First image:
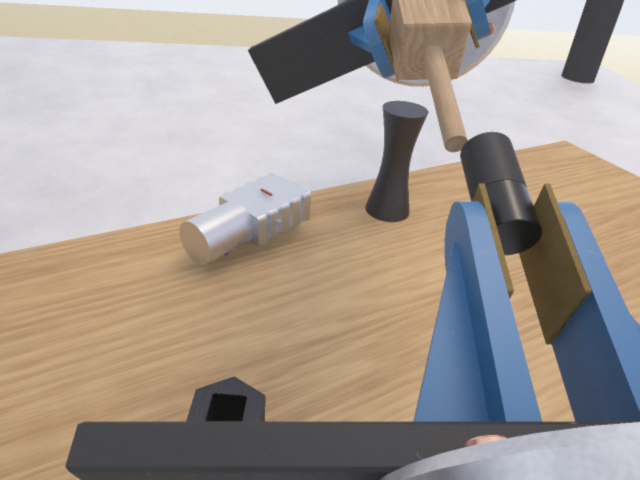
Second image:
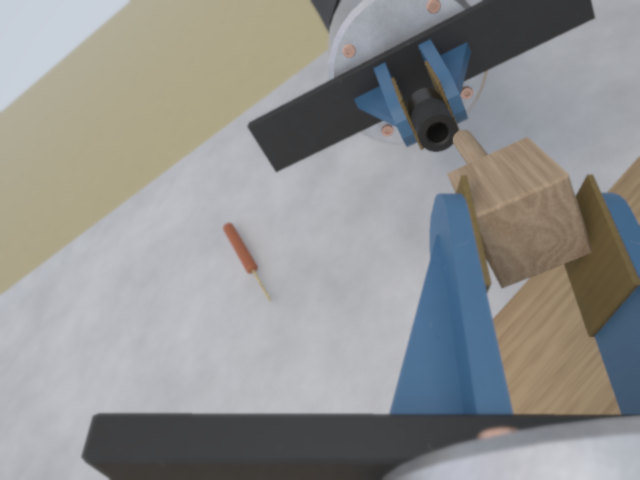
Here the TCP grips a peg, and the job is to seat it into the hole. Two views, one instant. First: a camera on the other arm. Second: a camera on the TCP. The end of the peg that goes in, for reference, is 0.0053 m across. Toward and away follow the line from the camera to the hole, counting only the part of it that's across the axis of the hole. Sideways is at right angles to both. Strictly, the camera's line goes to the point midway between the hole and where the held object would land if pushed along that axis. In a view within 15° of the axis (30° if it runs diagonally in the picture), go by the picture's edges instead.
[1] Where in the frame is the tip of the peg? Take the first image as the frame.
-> (456,144)

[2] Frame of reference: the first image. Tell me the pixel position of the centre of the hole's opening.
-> (485,151)

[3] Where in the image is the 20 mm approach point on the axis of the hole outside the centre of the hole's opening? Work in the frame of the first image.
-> (469,95)

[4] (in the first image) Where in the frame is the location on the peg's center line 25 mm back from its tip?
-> (437,73)

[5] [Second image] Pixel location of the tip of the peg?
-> (462,139)

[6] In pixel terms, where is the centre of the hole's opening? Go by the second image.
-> (438,133)

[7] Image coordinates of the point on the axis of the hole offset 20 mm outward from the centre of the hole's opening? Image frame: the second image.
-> (452,164)

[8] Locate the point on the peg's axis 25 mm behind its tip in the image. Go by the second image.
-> (488,174)

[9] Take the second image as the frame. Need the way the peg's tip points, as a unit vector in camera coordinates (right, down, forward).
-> [0.01, -0.48, 0.88]

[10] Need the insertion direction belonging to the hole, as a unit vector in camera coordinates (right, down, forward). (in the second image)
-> [0.01, -0.54, 0.84]

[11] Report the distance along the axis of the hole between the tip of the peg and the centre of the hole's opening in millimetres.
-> 4.9 mm

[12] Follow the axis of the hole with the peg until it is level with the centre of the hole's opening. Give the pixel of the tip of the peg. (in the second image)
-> (458,132)

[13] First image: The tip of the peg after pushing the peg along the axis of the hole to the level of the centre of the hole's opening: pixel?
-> (459,159)

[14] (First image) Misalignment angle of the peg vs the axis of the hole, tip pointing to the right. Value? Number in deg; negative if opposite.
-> 0.6

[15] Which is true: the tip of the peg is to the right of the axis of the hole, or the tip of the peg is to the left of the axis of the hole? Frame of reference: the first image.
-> left

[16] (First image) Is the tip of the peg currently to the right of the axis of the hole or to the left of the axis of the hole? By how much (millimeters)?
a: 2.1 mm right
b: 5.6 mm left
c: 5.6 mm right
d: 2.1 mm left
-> b

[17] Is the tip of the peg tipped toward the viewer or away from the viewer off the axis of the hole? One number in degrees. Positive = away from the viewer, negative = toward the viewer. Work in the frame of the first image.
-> 4.2
